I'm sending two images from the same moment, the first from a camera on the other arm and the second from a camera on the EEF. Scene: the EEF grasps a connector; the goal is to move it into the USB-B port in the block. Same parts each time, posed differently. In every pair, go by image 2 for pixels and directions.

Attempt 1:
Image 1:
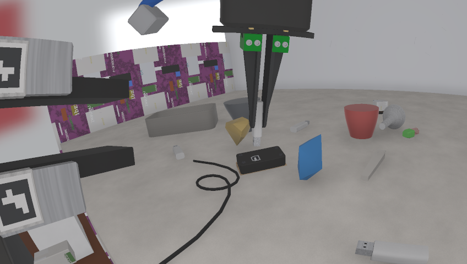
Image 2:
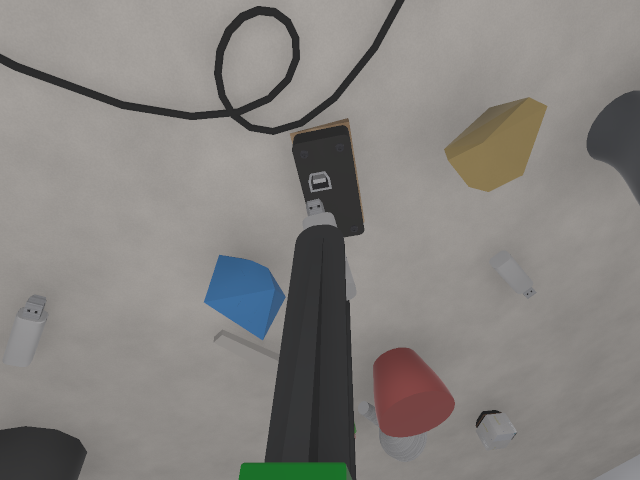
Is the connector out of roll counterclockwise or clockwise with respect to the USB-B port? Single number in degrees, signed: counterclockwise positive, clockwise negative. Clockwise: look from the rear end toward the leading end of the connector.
-1
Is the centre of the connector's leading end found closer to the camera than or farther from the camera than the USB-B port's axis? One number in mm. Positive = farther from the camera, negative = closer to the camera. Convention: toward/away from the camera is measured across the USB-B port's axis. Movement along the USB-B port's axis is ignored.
2.1
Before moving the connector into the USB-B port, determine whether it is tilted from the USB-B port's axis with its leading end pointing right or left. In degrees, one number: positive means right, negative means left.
-9
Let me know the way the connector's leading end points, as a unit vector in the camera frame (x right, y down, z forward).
[-0.17, -0.67, 0.72]

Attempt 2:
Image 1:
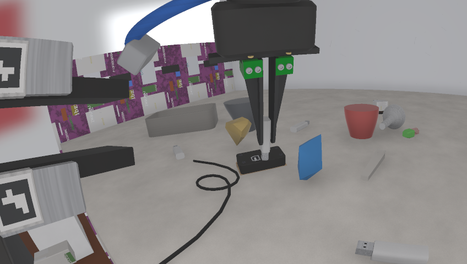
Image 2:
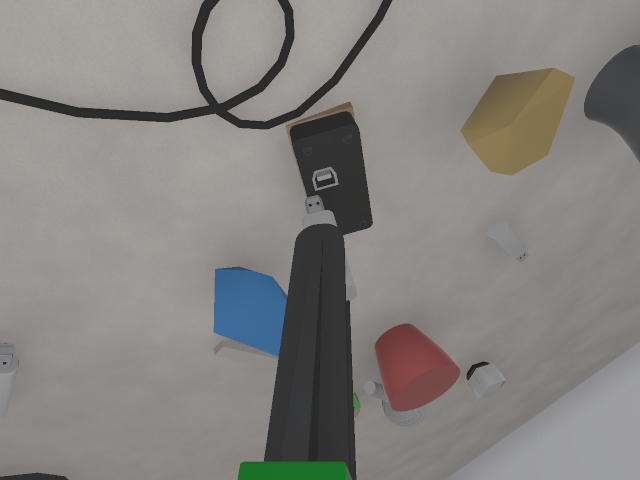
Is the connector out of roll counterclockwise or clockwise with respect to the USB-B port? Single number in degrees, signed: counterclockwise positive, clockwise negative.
-3
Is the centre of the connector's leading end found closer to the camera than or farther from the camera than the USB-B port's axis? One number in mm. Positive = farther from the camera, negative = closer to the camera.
9.3
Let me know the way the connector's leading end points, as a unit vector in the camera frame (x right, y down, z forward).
[-0.18, -0.72, 0.67]

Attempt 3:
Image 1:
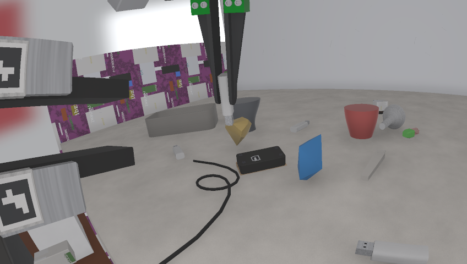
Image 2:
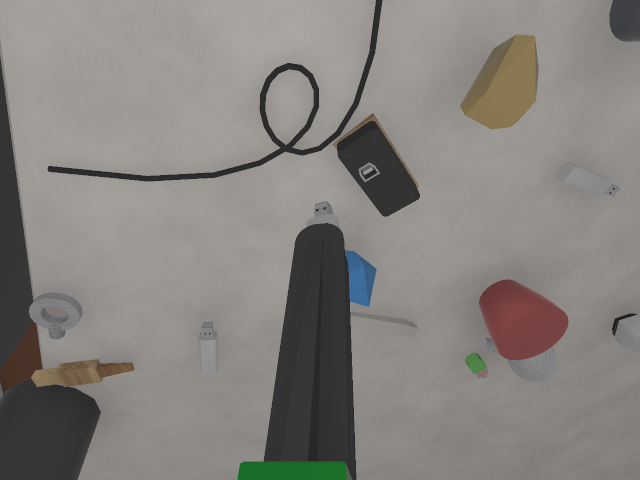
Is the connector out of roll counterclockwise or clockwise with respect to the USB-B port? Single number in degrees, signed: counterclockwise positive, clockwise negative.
-20
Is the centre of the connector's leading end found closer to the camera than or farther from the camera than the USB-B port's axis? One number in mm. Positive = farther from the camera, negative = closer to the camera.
-18.5
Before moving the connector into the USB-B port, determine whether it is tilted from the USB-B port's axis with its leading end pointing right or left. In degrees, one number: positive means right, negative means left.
1
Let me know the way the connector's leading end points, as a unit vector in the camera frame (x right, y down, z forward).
[0.01, -0.65, 0.76]

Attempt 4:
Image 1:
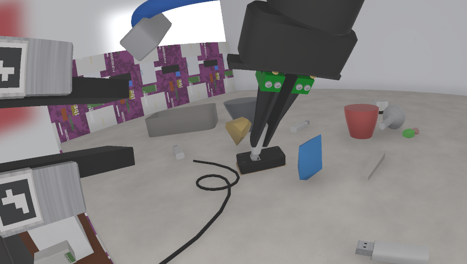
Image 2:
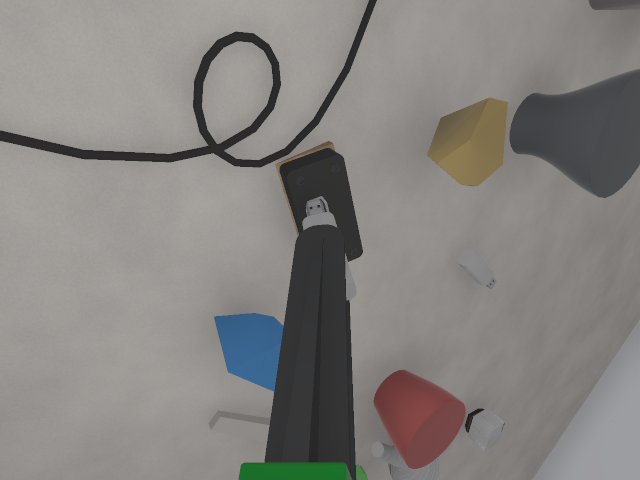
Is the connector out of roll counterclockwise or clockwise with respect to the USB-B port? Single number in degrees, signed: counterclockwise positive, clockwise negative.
-1
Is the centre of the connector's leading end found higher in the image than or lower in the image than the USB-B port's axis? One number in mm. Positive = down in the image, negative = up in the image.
-2.5
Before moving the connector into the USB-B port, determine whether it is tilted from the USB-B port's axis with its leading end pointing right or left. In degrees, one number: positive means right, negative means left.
10
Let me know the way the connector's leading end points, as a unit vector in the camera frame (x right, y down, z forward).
[-0.17, -0.67, 0.72]
